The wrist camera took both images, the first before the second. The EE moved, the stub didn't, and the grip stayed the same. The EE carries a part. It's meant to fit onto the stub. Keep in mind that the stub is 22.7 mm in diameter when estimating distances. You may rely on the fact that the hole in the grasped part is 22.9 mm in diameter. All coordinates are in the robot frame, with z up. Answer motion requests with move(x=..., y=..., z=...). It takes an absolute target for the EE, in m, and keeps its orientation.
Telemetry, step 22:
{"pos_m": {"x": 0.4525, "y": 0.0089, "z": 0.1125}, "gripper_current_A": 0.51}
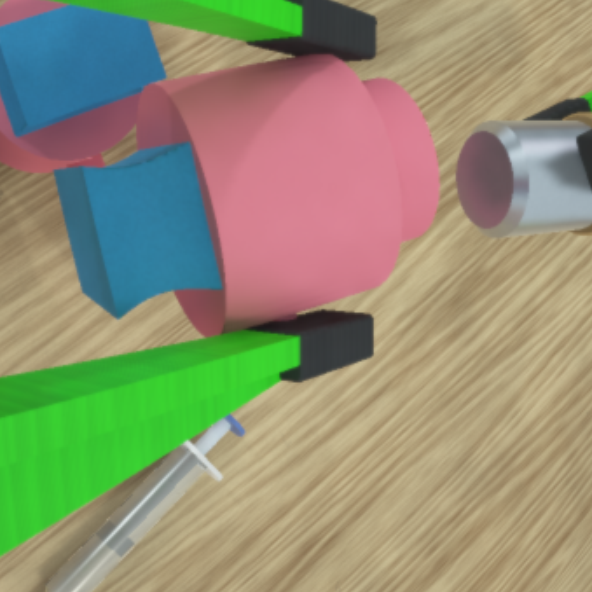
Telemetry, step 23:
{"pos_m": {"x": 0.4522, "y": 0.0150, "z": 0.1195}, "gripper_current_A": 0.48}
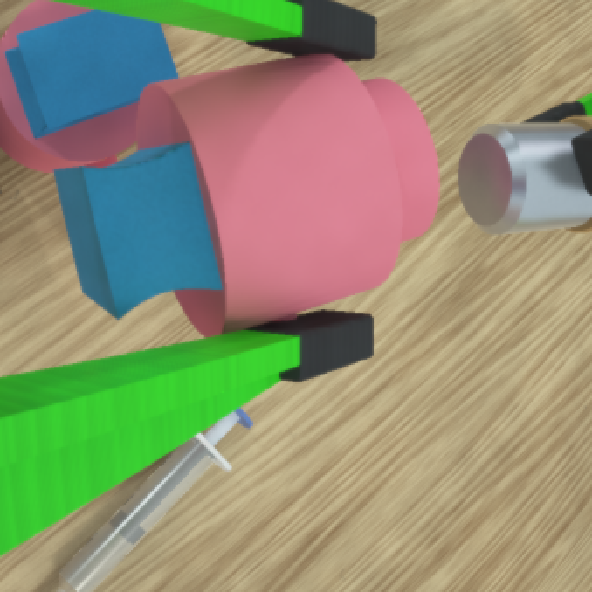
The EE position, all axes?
{"x": 0.4522, "y": 0.0150, "z": 0.1195}
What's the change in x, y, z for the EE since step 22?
{"x": -0.0003, "y": 0.0061, "z": 0.0070}
